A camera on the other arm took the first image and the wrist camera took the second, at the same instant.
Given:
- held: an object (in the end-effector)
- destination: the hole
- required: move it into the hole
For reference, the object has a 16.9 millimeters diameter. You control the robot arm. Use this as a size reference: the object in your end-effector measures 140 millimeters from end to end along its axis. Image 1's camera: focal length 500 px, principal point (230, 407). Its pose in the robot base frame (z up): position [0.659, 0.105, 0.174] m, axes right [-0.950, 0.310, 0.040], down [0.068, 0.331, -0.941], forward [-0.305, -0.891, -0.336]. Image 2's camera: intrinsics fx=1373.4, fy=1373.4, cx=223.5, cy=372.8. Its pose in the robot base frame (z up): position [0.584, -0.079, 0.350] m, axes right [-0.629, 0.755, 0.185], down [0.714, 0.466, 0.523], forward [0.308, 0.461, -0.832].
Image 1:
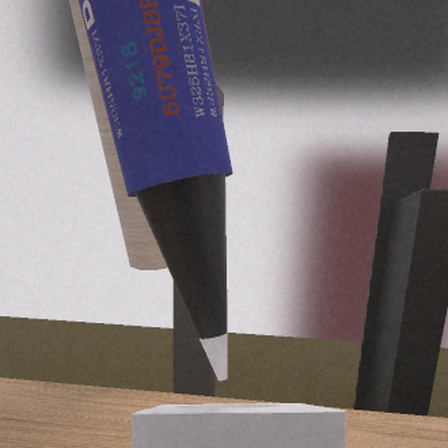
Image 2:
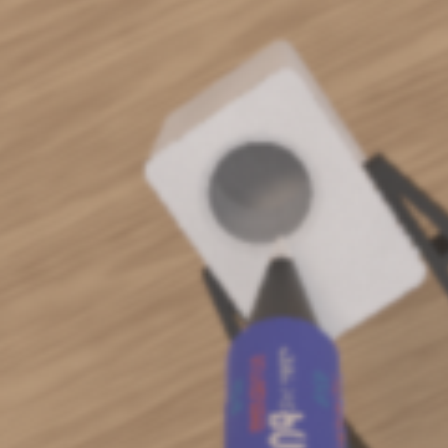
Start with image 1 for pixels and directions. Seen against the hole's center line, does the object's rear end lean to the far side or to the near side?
near side
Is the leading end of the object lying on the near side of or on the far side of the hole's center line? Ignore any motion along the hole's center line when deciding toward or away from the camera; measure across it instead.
near side
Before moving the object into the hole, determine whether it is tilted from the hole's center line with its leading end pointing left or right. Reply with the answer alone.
right
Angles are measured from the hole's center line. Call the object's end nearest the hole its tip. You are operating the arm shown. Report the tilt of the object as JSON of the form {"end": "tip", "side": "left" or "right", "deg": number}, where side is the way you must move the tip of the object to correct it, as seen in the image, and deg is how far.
{"end": "tip", "side": "left", "deg": 11}
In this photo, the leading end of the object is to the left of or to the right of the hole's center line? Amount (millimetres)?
0.8 mm left
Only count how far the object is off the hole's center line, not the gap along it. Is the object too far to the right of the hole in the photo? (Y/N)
N
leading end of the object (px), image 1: (222, 379)
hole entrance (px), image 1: (227, 406)
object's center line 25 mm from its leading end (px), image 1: (191, 233)
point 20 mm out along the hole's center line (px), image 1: (226, 302)
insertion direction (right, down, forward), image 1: [0.01, 1.00, 0.03]
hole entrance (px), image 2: (260, 195)
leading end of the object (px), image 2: (280, 241)
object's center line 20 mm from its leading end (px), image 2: (282, 313)
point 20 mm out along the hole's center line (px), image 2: (260, 221)
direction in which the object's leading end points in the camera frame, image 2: [0.02, -0.63, 0.77]
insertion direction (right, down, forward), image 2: [0.02, -0.32, 0.95]
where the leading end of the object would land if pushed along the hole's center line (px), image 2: (280, 234)
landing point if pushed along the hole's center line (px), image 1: (223, 407)
